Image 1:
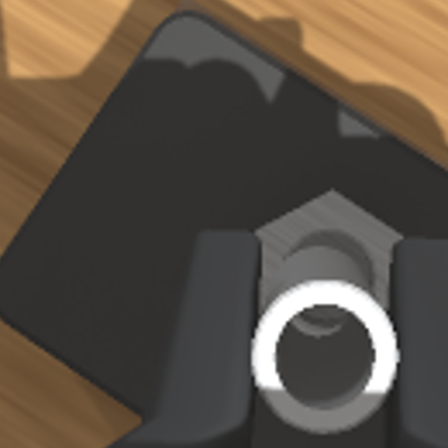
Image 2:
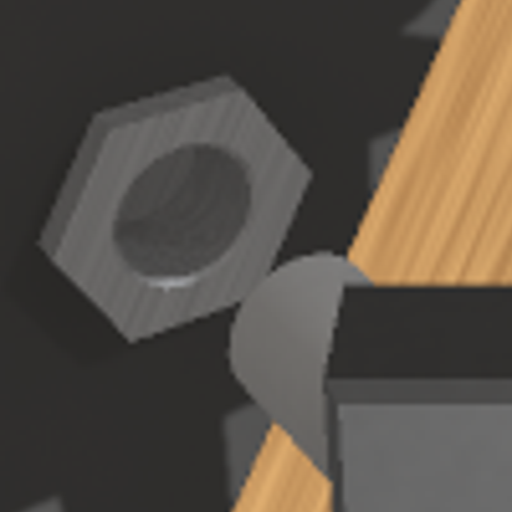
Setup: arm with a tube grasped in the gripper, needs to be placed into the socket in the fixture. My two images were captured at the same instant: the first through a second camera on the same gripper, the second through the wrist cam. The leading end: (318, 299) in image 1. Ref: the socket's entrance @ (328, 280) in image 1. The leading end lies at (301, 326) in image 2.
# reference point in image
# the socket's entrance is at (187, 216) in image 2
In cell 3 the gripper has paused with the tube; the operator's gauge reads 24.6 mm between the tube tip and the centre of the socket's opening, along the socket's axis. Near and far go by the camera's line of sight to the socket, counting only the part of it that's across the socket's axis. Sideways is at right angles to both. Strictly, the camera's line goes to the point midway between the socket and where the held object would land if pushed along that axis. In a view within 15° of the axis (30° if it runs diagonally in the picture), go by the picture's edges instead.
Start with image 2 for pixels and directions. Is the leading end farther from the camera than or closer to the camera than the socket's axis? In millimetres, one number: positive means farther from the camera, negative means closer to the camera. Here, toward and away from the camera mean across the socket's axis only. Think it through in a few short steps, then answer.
Leading end at (301, 326), socket at (187, 216)
Gap along the axis ≈ 24.6 mm
Pushed straight in, it lands at (179, 202)
Its miss has a component of 14.8 px closer to the camera
Scale that way ≈ 8.37 px/mm
Offset = 14.8 / 8.37 = 1.8 mm
Answer: -1.8
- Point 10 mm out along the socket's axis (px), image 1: (329, 285)
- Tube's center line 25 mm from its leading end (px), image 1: (320, 319)
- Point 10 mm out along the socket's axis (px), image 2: (233, 263)
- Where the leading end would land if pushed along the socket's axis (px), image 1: (317, 284)
